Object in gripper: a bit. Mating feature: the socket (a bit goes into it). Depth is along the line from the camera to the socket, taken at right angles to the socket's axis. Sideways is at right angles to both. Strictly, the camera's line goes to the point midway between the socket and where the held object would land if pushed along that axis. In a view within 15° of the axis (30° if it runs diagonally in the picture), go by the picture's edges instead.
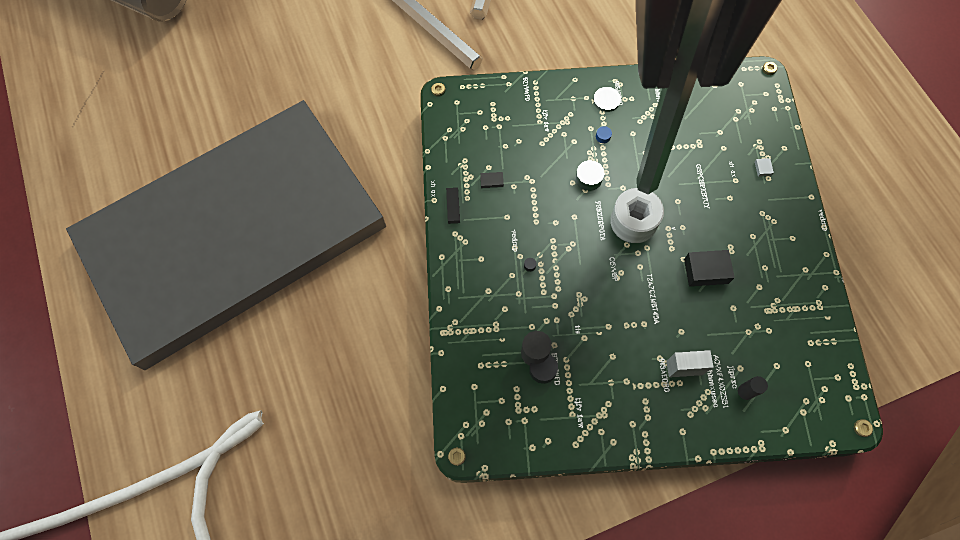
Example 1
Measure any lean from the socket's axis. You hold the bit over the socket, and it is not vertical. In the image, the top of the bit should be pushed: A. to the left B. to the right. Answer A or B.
B
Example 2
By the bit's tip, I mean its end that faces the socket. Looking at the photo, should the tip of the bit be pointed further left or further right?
It should be pointed further left.
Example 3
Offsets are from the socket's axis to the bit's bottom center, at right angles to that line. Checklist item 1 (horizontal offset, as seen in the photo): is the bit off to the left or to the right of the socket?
Left
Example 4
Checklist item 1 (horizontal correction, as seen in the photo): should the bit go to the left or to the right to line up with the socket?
Right
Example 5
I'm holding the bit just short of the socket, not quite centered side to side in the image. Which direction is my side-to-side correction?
Rightward.
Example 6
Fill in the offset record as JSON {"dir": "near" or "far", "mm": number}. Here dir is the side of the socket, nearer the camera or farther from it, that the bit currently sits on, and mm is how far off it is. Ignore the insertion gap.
{"dir": "far", "mm": 1.4}
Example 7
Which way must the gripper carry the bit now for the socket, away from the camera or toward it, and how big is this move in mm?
Toward the camera, 1.4 mm.
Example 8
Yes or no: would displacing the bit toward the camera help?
Yes
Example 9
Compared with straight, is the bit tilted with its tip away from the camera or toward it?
It's tilted with its tip away from the camera.
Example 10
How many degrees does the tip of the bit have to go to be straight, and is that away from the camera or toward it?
2°, toward the camera
